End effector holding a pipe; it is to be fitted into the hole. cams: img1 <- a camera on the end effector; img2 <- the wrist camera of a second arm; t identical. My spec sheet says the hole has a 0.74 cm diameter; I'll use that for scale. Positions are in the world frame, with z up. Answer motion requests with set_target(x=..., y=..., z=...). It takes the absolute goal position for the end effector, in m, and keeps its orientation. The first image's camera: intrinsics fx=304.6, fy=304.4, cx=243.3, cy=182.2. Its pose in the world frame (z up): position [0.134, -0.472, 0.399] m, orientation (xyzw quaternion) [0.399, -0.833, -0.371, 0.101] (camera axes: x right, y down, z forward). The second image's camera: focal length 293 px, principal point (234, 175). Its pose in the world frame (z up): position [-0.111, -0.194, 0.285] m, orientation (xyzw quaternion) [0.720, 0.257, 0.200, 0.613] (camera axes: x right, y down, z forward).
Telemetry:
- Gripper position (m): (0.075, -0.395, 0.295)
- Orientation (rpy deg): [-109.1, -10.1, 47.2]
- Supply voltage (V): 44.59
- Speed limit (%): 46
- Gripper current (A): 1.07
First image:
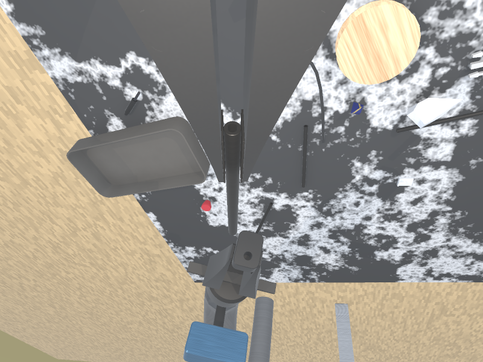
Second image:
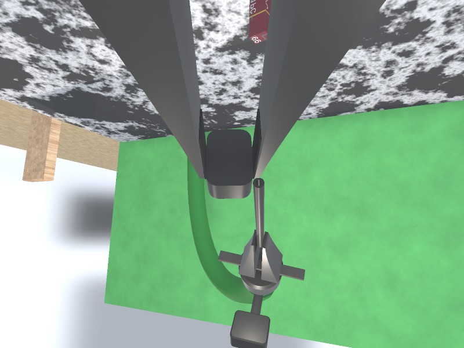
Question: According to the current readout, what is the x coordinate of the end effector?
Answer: 0.075 m

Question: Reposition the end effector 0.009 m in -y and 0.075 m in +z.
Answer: set_target(x=0.075, y=-0.404, z=0.370)

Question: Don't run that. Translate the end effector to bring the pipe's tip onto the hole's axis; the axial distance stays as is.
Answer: set_target(x=0.060, y=-0.403, z=0.305)
